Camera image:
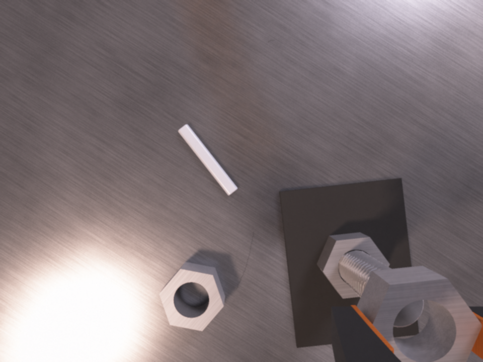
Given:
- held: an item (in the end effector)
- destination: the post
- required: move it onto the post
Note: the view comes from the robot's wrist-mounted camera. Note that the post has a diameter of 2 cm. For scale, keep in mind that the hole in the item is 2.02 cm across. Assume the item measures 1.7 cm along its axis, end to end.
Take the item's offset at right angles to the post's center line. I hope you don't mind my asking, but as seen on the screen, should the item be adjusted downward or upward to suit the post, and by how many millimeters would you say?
Downward, 1 mm
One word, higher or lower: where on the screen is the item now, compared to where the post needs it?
higher
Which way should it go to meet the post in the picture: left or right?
Right
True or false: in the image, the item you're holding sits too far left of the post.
True
